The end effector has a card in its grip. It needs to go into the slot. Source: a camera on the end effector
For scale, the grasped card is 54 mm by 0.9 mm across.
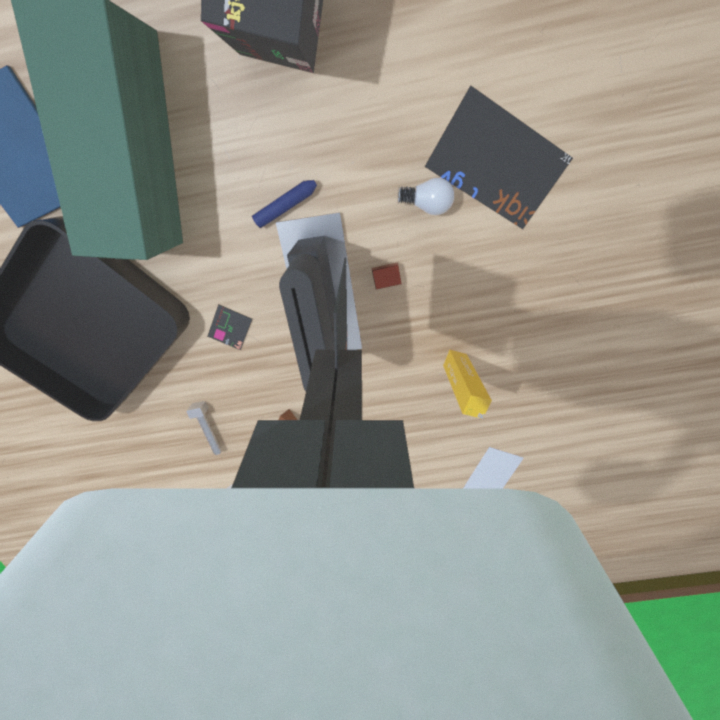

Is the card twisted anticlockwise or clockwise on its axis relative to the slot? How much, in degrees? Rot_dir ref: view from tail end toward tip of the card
clockwise, 8.5 degrees
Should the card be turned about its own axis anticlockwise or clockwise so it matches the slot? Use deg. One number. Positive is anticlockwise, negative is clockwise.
8.5
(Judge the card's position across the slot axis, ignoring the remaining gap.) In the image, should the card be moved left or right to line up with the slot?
Left
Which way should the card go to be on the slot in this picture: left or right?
left
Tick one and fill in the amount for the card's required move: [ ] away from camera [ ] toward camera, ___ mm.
Away from camera, 22 mm
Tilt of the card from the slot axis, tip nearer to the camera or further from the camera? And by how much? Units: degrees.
further, 0.3 degrees
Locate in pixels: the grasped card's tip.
[346, 307]
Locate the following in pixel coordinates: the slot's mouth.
[303, 335]
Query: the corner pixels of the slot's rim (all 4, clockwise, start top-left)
[291, 289], [295, 288], [315, 377], [311, 378]
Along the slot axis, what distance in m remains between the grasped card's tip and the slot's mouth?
0.001 m
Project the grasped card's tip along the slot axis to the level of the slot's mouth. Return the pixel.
[346, 306]
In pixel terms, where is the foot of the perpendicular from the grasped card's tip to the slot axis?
[303, 336]
